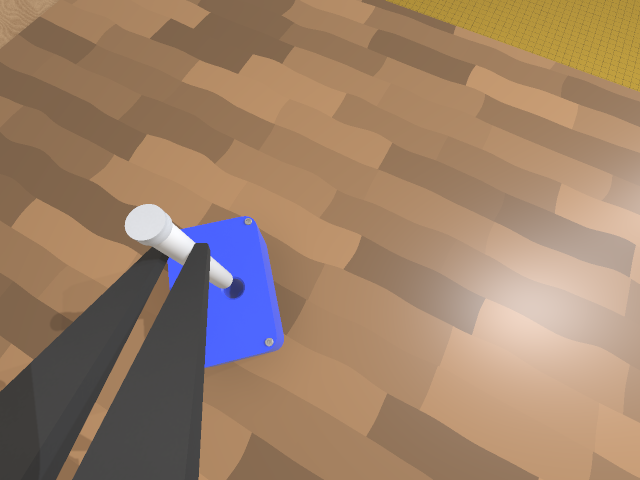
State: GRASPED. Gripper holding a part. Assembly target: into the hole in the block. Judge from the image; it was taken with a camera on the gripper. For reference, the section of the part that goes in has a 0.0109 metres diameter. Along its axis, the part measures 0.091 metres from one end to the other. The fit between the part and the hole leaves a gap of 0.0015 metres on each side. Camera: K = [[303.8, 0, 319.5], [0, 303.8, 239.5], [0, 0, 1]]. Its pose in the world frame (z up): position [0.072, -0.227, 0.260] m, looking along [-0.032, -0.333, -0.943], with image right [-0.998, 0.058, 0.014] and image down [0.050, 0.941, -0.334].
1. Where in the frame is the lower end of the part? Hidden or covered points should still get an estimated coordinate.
(224, 280)

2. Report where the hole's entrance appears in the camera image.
(233, 288)

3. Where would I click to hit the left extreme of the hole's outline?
(223, 288)

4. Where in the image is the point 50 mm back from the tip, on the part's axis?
(193, 257)

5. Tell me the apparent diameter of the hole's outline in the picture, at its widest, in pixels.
21 px

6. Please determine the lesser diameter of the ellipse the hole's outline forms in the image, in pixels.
19 px

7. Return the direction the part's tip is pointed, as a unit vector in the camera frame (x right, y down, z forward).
[-0.01, 0.34, 0.94]

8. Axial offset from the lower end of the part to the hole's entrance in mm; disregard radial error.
25.8 mm

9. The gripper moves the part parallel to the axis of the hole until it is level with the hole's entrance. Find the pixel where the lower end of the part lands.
(234, 288)

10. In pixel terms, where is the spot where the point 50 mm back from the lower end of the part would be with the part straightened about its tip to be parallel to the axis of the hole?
(193, 257)

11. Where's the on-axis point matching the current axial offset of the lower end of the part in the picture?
(222, 280)

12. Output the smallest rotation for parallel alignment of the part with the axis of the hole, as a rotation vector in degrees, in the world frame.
[0, 0, 0]

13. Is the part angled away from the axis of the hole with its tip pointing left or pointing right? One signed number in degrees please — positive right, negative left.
0

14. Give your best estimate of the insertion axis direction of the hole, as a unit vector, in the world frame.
[0.00, 0.00, -1.00]
